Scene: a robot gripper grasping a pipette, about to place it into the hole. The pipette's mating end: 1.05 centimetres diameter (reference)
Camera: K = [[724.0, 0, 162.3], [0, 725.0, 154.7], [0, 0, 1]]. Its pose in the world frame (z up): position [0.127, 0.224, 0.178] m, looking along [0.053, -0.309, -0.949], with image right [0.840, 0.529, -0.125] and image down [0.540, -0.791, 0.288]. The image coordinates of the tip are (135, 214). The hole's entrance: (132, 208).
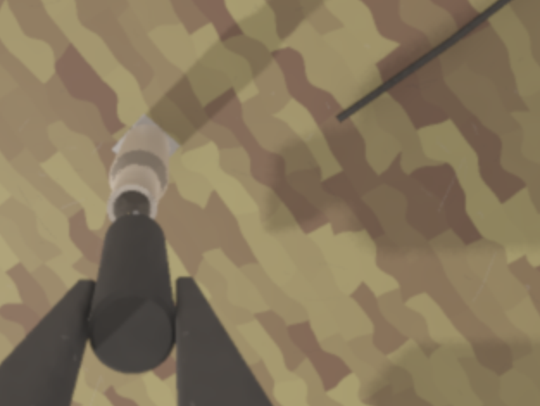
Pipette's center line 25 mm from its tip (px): (135, 237)
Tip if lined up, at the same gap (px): (131, 212)
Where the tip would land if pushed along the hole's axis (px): (136, 211)

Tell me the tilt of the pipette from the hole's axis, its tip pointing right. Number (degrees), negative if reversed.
-3

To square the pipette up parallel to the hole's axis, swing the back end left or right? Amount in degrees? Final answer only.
3° left

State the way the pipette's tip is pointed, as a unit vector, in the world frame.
[-0.05, -0.21, -0.98]

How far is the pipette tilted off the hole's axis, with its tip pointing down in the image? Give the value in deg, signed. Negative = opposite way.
1

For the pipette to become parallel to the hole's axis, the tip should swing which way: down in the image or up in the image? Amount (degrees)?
1° up

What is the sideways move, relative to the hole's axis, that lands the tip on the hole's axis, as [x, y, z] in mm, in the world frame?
[-1.4, 0.0, 0.0]
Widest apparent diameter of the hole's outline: 39 px
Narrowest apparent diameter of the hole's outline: 37 px

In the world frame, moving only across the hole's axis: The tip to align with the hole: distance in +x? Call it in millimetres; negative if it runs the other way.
-1.4
